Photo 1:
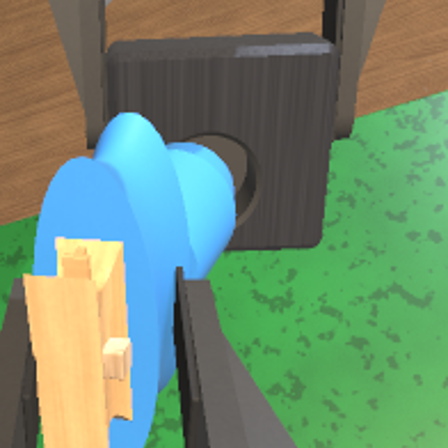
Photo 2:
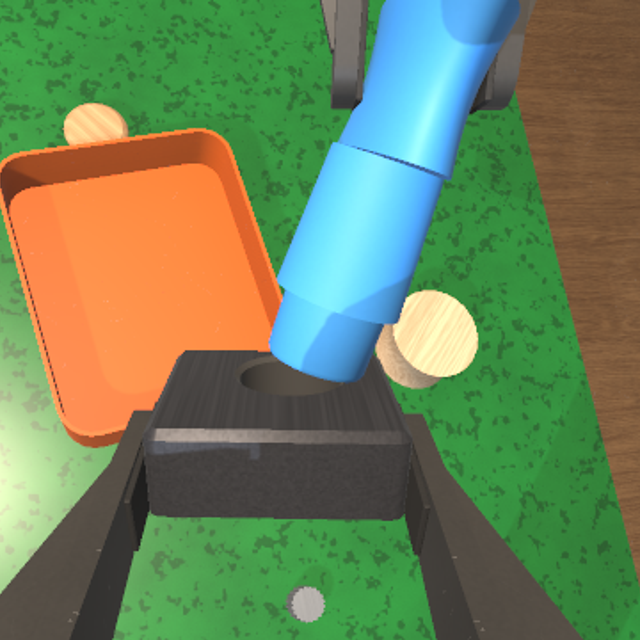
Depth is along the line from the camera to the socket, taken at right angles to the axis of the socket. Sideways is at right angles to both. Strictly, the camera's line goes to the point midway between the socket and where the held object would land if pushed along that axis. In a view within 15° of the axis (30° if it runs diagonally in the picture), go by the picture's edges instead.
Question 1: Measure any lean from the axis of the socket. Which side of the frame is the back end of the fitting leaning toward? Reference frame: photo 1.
Left
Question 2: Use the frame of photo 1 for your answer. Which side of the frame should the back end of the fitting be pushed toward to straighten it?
Right
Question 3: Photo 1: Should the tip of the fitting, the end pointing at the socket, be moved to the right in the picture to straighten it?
No
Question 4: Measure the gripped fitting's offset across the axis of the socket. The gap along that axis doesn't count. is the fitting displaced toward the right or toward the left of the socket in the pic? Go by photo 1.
toward the left
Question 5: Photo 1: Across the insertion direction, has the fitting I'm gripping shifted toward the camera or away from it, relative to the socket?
It has shifted toward the camera.
